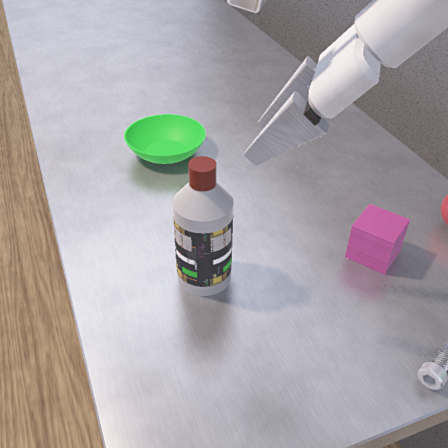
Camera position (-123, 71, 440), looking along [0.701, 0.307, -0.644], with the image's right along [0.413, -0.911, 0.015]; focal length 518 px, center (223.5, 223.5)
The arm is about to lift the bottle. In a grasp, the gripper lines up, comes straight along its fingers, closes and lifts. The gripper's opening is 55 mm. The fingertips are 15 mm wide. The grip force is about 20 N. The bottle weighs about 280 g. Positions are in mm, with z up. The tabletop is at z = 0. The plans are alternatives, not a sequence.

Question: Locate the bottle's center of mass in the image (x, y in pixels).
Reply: (203, 234)

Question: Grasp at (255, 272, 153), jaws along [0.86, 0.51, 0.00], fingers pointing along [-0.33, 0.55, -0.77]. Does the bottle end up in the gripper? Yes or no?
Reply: Yes

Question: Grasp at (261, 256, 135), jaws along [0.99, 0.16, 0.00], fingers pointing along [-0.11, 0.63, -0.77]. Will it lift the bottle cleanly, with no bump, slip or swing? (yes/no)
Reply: yes

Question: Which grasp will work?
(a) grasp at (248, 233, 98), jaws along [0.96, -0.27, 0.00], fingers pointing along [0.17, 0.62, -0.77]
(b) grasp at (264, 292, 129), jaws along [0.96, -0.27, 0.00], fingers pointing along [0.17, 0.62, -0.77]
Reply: (b)

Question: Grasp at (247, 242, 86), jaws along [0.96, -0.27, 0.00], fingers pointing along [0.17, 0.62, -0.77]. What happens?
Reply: A finger hits the bottle on the way in.

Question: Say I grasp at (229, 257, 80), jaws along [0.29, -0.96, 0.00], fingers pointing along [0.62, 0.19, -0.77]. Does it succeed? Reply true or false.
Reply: false
